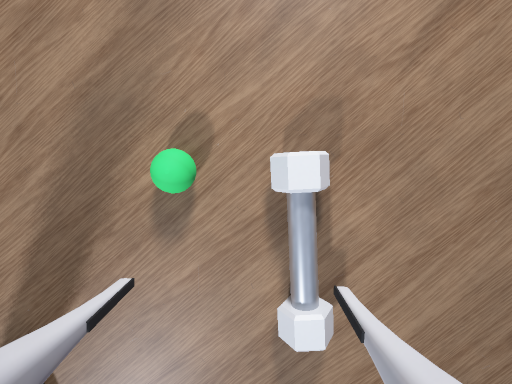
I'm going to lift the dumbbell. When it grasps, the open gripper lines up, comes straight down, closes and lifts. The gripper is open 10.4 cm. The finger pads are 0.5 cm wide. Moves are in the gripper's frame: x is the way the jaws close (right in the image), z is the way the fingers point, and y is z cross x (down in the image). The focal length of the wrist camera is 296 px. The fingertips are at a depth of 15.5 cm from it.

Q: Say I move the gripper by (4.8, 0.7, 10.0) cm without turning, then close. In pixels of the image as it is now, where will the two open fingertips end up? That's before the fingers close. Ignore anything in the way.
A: (239, 244) and (359, 248)

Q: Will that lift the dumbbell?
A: Yes

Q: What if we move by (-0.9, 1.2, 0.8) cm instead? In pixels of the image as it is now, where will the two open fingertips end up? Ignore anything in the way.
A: (124, 295) and (311, 302)

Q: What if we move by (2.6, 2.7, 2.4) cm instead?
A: (193, 308) and (362, 315)

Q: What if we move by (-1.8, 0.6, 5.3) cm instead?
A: (139, 257) and (287, 263)
